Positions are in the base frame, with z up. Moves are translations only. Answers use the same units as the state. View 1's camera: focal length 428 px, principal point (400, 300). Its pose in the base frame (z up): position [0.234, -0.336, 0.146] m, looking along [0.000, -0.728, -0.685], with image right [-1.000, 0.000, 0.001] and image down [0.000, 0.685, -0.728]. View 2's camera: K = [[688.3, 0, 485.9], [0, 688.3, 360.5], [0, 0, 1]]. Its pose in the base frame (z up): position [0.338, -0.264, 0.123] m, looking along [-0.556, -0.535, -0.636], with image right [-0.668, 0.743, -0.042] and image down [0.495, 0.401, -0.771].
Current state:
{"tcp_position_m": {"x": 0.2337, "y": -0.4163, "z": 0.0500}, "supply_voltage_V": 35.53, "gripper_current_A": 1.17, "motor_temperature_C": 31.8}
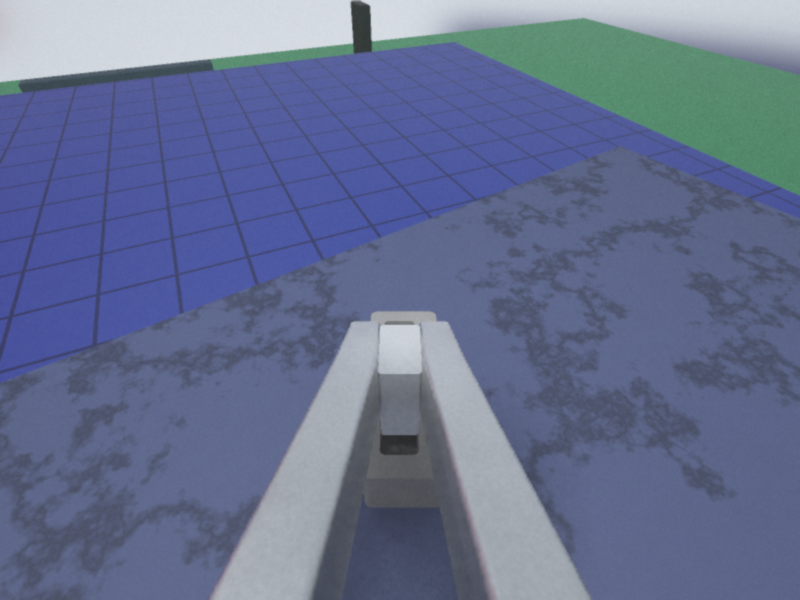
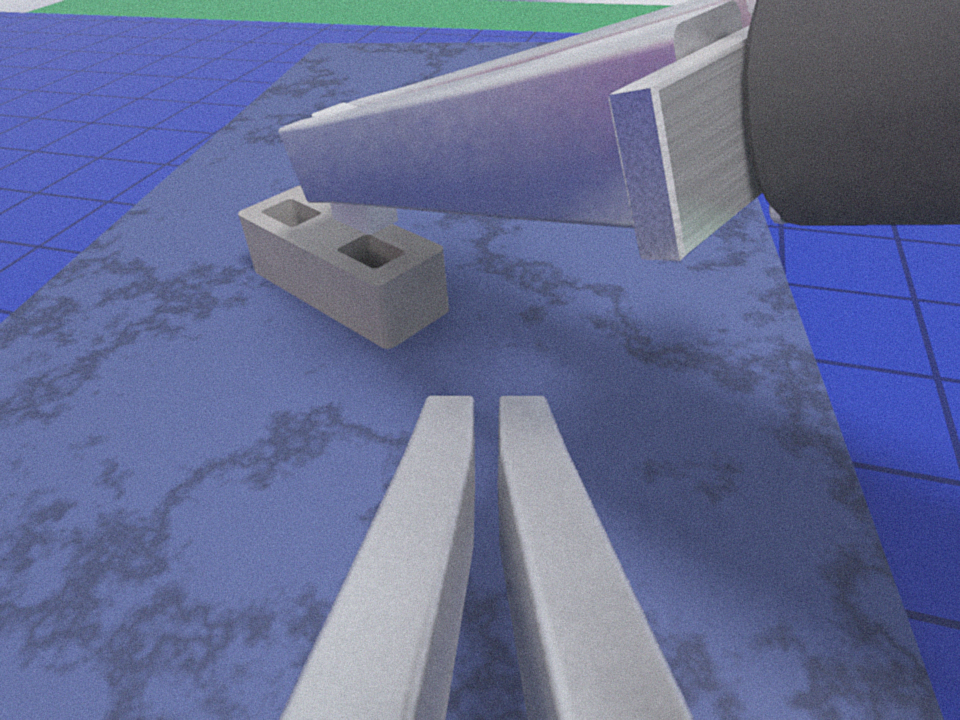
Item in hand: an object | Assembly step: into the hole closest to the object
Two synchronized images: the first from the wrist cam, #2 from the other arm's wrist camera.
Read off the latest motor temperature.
31.8 C
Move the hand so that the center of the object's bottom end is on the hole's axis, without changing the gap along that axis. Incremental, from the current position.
{"x": 0.0002, "y": 0.0003, "z": 0.0000}
